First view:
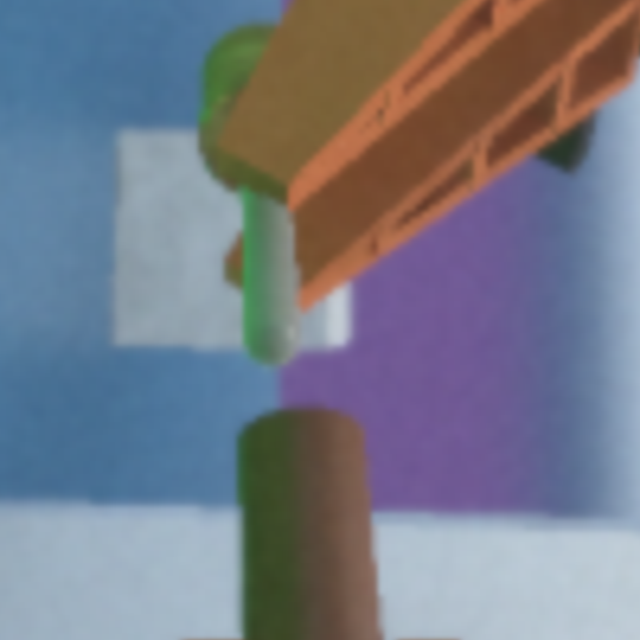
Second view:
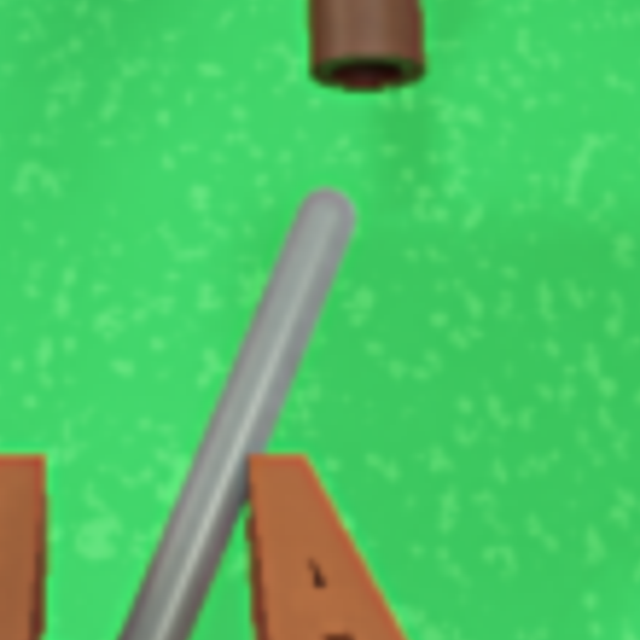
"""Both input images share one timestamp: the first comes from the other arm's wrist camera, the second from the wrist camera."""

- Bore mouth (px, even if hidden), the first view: [300, 440]
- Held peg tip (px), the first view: [273, 353]
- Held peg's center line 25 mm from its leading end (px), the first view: [266, 209]
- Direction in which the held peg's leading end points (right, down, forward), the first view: [0.05, 0.37, -0.93]
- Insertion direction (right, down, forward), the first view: [0.06, 0.71, -0.70]
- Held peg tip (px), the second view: [337, 191]
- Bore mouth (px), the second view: [367, 74]
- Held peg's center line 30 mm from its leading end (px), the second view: [188, 554]
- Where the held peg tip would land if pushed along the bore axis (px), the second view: [333, 80]
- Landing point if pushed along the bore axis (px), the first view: [277, 458]

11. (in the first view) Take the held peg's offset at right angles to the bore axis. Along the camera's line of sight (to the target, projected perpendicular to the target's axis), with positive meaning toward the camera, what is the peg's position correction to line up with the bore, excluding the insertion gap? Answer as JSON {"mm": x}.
{"mm": 2.5}

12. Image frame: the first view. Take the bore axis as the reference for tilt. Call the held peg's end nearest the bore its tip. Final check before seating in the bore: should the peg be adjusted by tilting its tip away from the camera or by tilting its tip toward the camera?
It should be adjusted by tilting its tip 23° away from the camera.

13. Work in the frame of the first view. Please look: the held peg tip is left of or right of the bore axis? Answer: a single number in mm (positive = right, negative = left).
-1.9

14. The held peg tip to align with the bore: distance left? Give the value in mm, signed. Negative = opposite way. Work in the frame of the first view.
-1.9
